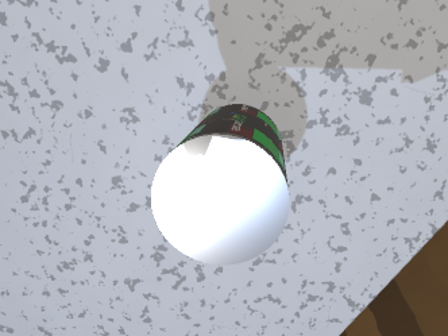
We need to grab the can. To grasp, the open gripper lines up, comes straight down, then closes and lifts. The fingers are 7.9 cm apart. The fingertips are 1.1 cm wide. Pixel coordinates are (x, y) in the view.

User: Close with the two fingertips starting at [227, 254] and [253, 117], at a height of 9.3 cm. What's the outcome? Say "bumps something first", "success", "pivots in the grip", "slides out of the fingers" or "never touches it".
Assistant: success
